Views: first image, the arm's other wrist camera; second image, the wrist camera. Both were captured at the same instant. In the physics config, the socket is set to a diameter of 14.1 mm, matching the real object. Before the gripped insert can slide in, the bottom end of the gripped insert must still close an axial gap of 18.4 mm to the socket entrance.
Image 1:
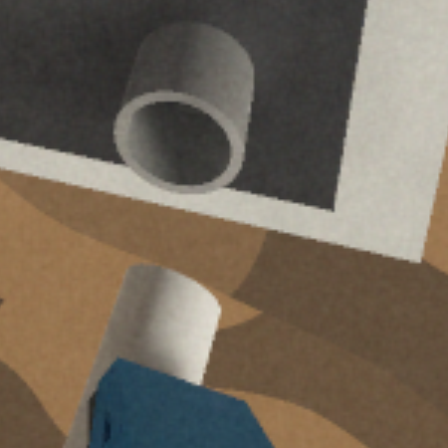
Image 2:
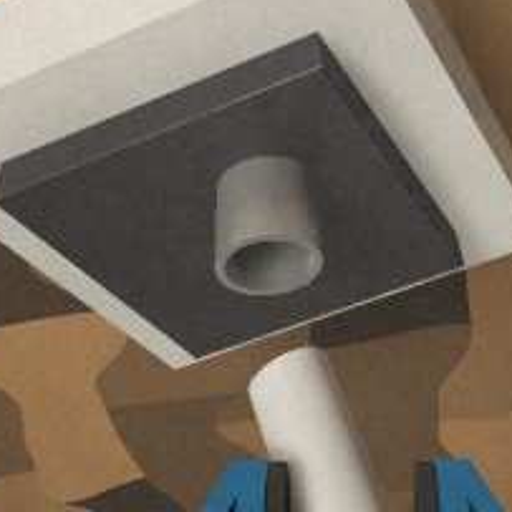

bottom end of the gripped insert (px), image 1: [172, 292]
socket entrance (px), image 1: [177, 144]
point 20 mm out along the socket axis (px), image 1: [146, 275]
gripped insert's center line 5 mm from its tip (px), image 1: [158, 337]
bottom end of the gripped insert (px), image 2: [288, 373]
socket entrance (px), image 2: [269, 266]
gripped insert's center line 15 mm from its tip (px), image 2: [331, 491]
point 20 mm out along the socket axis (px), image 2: [274, 401]
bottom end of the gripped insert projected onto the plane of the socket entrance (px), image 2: [281, 250]
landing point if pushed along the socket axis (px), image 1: [197, 170]
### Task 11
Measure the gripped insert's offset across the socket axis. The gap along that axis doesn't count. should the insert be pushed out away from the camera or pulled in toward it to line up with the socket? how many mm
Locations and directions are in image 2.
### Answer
pushed out away from the camera, 4.2 mm
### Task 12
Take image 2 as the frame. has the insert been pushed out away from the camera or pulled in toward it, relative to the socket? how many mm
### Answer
pulled in toward the camera, 4.2 mm
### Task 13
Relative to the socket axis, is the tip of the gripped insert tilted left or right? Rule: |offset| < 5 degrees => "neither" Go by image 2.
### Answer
left
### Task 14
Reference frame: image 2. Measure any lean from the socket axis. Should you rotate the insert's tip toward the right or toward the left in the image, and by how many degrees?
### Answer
Toward the right, 18°
